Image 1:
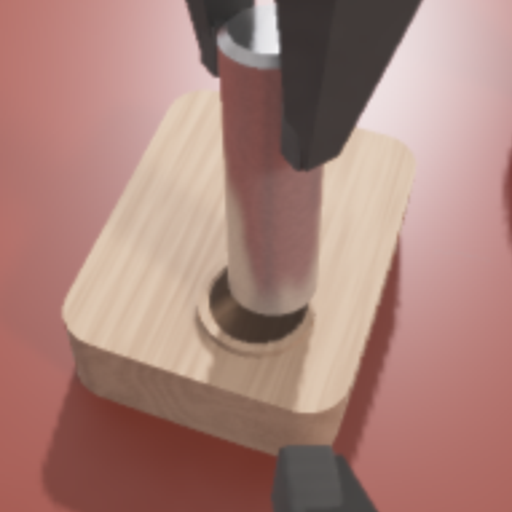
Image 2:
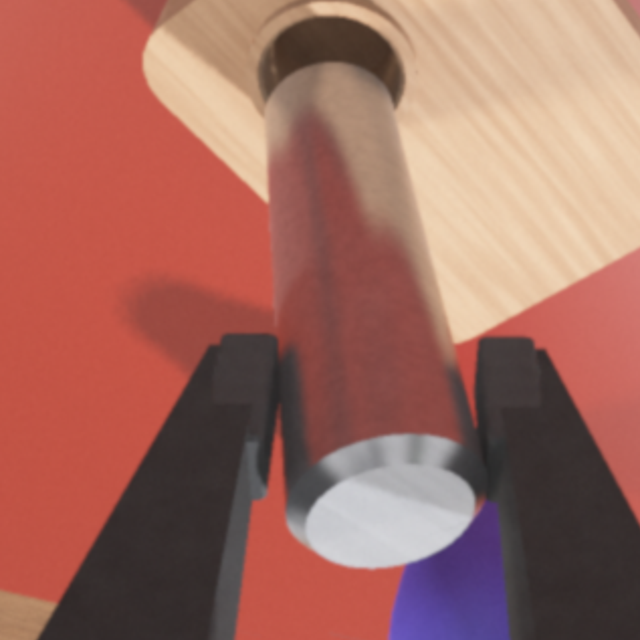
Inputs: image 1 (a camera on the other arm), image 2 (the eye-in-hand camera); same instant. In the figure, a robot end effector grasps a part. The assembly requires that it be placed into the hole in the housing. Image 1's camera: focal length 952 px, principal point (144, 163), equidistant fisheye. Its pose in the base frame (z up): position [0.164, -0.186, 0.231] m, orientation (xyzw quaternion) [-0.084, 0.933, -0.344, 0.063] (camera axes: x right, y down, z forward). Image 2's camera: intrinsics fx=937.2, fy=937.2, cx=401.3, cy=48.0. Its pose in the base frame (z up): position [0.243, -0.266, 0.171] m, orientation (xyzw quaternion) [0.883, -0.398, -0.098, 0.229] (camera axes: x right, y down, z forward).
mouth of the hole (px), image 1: (257, 300)
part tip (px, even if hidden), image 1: (273, 286)
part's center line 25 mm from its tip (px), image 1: (273, 212)
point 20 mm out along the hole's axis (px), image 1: (260, 253)
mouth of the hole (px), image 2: (331, 79)
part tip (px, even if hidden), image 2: (328, 110)
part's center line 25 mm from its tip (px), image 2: (343, 206)
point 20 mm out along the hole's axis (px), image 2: (324, 145)
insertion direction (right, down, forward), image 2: [-0.01, -0.48, 0.88]
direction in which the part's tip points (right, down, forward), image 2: [-0.15, -0.52, 0.84]
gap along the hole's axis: 3.4 mm
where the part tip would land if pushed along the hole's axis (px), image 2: (329, 99)
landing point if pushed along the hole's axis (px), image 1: (272, 293)
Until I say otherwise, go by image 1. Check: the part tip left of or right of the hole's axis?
right
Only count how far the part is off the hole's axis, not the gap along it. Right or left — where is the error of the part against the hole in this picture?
Right
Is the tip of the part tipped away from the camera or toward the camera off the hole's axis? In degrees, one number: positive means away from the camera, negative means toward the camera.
-8
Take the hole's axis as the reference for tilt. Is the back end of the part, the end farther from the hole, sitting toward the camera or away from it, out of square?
Away from it
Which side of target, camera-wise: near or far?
Far.
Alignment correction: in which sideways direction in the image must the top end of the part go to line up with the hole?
Right
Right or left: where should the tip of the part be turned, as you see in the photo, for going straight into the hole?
left
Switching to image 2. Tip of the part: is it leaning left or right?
Left.
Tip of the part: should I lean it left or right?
Right.
